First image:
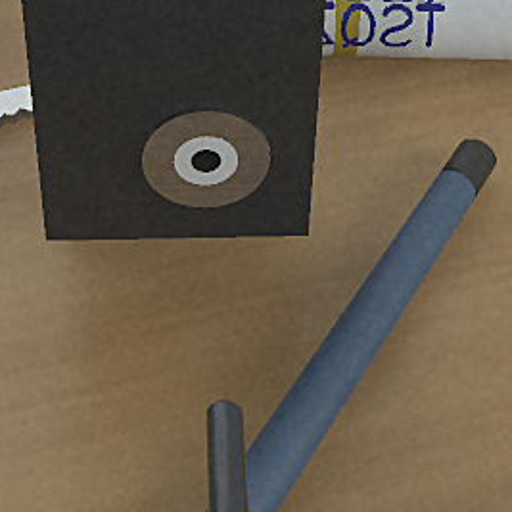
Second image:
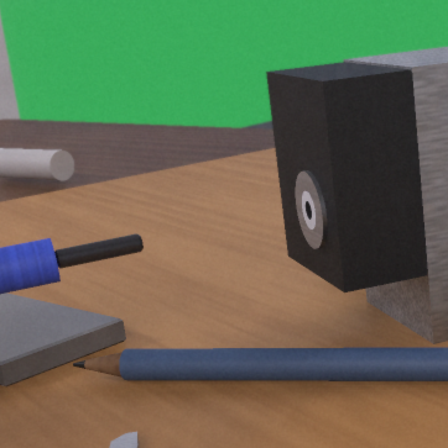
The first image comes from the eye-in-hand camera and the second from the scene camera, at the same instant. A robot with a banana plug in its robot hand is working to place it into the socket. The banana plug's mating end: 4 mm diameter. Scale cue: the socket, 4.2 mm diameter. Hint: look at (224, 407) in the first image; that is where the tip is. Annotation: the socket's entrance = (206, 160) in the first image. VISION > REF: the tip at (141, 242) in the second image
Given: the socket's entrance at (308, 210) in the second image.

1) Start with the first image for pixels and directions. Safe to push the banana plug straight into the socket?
Yes. It's lined up and straight, so push it straight in.
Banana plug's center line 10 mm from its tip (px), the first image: (228, 499)
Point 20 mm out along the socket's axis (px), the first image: (213, 274)
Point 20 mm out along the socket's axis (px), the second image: (222, 225)
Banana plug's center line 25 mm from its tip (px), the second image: (20, 266)
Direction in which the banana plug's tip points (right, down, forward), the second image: [0.92, -0.22, 0.33]
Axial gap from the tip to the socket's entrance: 37.9 mm
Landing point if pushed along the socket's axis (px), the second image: (309, 212)
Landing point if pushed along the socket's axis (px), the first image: (207, 163)
